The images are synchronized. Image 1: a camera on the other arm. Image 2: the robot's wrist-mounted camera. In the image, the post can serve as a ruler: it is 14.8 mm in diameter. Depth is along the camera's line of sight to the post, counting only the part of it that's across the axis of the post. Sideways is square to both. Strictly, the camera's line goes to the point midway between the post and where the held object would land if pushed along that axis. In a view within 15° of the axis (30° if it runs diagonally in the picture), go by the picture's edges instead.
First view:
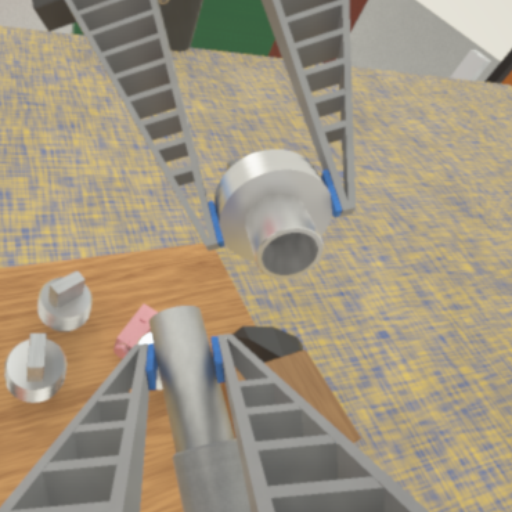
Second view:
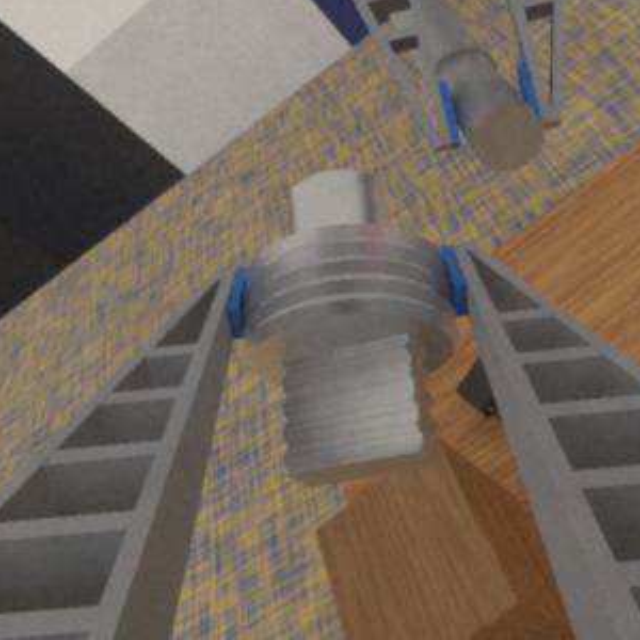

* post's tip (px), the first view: [174, 316]
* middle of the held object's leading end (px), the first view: [289, 254]
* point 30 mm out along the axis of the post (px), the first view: [153, 227]
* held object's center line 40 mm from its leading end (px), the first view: [260, 182]
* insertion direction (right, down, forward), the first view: [0.21, 0.86, -0.47]
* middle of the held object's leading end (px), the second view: [338, 198]
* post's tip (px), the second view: [508, 139]
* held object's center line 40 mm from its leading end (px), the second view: [357, 412]
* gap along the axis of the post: 8.9 mm
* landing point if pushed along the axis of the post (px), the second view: [334, 176]
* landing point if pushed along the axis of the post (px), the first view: [300, 282]
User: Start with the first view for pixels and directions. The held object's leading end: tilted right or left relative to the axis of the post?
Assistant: left
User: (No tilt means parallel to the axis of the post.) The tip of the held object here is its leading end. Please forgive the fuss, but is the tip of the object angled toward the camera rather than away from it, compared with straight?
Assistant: Yes
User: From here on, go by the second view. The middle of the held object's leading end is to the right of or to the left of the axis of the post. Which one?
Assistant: left
